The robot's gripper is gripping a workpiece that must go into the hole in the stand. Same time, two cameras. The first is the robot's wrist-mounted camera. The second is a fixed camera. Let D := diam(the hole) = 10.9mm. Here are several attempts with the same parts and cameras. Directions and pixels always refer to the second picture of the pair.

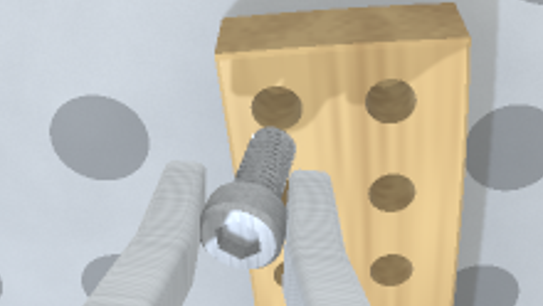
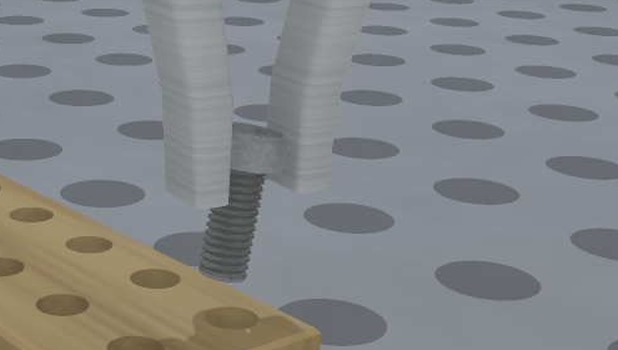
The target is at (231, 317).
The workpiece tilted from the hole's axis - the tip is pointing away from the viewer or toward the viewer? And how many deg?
6° toward
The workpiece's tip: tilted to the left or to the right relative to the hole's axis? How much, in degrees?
7° left
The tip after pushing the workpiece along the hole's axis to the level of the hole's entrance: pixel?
(220, 308)

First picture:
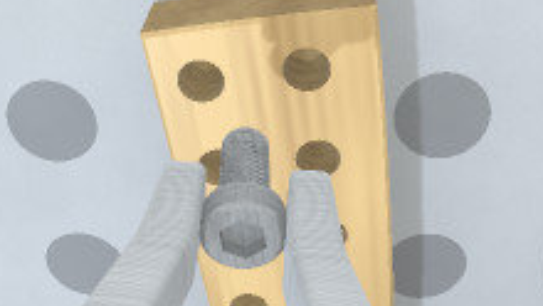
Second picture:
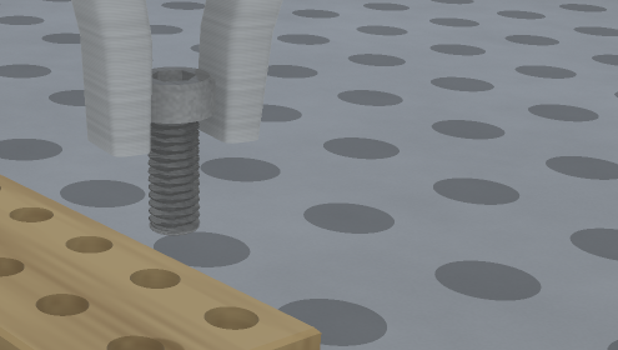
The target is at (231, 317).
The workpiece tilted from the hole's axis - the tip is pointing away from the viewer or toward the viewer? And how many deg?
2° away
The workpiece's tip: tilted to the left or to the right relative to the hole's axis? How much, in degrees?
3° right
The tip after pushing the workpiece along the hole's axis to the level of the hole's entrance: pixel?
(170, 319)
